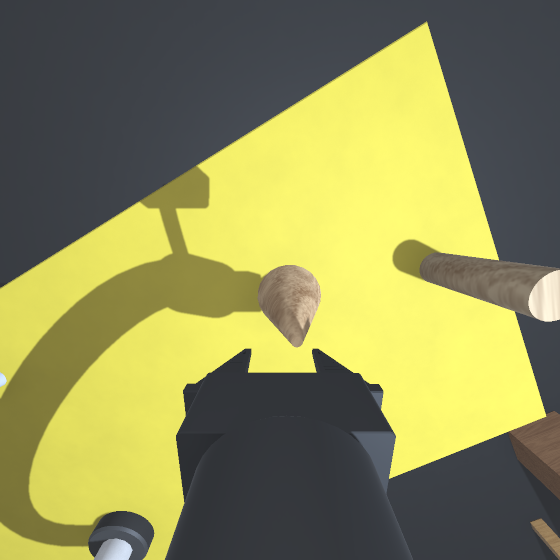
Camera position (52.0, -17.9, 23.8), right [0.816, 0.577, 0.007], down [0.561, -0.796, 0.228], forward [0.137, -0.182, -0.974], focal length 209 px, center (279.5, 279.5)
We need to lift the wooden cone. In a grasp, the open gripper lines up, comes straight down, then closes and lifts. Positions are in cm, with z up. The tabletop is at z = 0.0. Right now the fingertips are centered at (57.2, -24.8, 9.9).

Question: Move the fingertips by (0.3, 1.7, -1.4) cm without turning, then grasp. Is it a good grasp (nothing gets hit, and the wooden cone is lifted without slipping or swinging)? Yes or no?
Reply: Yes

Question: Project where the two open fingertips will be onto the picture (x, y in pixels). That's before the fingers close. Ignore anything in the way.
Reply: (268, 328) and (325, 328)

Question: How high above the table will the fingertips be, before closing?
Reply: 8.5 cm

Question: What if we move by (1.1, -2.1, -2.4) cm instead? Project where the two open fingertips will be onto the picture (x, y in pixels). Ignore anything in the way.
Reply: (251, 359) and (302, 360)

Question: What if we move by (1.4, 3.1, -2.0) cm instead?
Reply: (289, 318) and (344, 319)

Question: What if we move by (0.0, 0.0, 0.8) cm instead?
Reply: (250, 357) and (313, 357)

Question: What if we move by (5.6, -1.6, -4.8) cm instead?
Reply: (295, 364) and (339, 364)

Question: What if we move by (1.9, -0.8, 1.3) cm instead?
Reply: (265, 383) and (330, 383)

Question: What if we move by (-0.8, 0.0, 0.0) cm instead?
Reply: (242, 345) and (303, 345)

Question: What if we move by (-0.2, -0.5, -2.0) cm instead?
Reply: (249, 339) and (302, 340)

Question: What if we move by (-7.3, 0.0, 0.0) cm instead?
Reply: (162, 296) and (227, 296)
